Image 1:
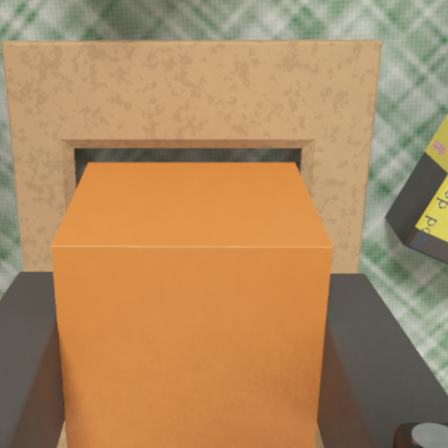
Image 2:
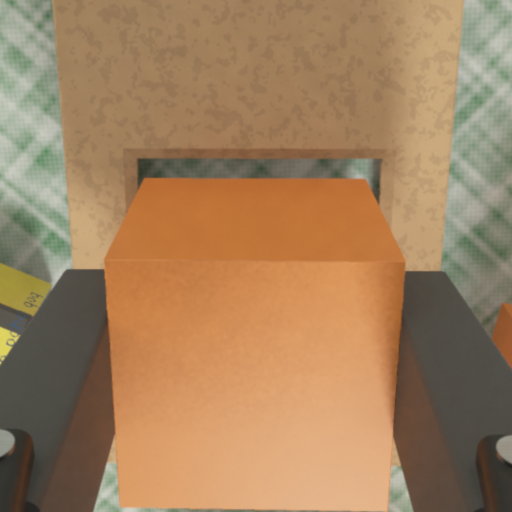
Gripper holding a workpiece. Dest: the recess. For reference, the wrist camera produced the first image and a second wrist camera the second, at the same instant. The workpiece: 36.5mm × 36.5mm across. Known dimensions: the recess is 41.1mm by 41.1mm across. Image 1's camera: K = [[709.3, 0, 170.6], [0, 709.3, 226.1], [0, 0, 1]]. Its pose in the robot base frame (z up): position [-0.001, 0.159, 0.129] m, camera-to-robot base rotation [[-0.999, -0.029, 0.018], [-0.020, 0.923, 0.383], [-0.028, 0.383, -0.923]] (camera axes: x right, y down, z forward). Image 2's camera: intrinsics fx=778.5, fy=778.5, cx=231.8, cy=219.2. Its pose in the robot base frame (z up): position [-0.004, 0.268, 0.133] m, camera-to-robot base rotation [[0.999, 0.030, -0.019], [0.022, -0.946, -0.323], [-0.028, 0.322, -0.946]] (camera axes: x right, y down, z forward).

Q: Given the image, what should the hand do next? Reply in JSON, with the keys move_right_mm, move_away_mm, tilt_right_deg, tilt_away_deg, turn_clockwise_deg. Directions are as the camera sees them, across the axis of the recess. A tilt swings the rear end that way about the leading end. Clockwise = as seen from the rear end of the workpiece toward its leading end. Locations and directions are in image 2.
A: {"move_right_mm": 0.7, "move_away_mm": -0.4, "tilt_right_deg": 0, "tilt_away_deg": 0, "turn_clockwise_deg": 0}
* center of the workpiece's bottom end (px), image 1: [190, 256]
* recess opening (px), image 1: [187, 255]
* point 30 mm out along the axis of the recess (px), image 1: [185, 339]
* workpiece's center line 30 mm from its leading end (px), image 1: [190, 341]
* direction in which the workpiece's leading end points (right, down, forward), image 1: [0.03, -0.38, 0.92]
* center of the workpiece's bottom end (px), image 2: [254, 280]
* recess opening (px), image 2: [258, 275]
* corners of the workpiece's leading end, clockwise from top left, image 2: [144, 177], [365, 178], [355, 374], [152, 372]
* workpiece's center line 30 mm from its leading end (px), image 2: [253, 367]
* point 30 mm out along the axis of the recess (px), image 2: [258, 359]
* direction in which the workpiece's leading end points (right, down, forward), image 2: [0.03, -0.32, 0.95]
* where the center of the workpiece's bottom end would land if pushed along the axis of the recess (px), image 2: [254, 277]
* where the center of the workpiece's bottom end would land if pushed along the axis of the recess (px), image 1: [190, 253]
